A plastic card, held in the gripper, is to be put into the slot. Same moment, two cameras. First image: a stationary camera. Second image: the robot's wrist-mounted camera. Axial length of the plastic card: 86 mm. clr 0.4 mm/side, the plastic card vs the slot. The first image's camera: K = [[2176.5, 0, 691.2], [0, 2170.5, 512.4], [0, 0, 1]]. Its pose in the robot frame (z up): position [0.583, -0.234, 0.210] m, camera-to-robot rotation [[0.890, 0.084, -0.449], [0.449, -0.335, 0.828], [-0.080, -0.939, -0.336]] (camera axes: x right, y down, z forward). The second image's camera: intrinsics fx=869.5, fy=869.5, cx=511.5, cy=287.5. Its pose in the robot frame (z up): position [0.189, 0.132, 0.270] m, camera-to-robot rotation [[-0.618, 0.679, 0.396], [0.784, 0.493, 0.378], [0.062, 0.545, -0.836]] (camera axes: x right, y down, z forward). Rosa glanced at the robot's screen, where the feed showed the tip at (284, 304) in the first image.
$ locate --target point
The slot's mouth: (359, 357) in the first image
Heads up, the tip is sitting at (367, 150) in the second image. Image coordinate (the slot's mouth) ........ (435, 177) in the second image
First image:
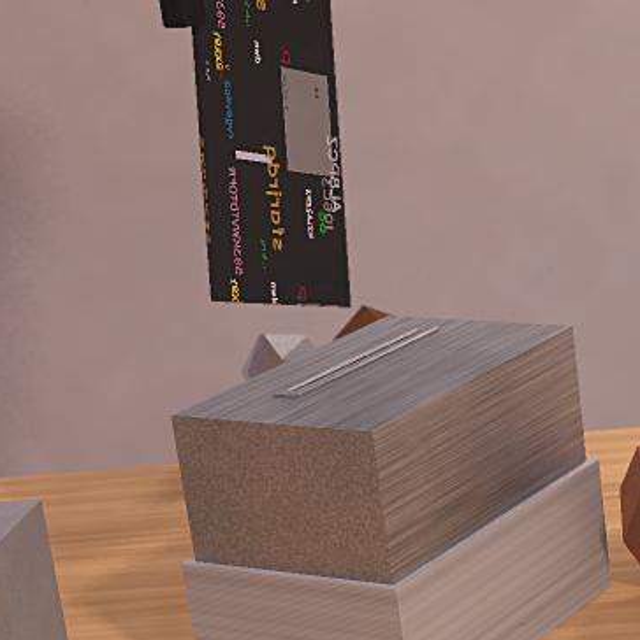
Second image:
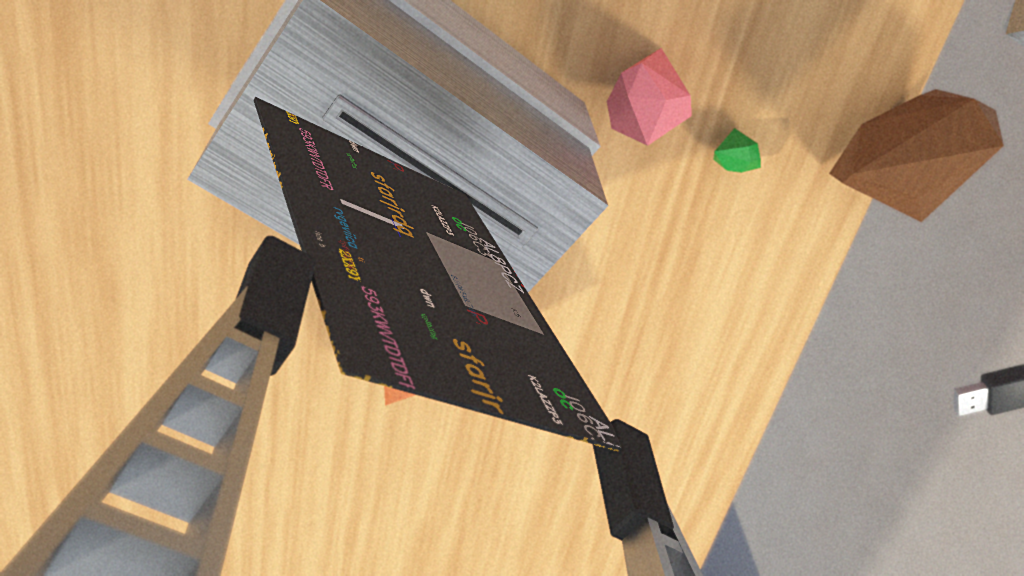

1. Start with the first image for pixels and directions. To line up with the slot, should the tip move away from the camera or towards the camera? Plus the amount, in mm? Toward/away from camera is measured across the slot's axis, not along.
14 mm away
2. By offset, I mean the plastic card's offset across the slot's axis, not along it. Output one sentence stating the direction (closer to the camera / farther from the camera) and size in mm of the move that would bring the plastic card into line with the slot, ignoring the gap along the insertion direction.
Move it 14 mm farther from the camera.
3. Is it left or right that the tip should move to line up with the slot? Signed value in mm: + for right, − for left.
16
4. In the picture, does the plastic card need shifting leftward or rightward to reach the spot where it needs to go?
It needs shifting rightward.
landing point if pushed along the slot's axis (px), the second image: (374, 118)
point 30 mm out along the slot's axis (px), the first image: (342, 238)
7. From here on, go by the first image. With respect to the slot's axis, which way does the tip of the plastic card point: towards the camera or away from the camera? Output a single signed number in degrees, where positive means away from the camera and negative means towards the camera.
-17.2
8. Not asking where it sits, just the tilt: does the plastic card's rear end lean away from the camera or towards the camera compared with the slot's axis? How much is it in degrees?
17.2 degrees away
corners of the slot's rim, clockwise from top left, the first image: (291, 388), (416, 328), (422, 329), (296, 389)
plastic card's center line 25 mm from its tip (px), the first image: (277, 198)
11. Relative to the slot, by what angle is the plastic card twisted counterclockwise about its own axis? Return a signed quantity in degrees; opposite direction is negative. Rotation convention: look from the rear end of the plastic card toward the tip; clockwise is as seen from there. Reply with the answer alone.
2.6
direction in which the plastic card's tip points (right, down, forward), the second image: [-0.35, -0.57, 0.74]
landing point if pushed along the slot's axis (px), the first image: (295, 380)
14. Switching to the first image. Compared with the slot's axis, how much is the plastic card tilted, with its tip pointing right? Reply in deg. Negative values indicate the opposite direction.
-4.1
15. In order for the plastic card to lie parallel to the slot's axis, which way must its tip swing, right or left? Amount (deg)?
4.1 degrees right
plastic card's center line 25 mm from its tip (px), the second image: (396, 207)
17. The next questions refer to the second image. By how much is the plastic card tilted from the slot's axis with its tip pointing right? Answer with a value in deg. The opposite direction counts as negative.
-17.6
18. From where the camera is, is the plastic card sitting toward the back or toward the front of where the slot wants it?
front
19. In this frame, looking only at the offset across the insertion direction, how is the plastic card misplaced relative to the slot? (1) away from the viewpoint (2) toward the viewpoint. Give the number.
2
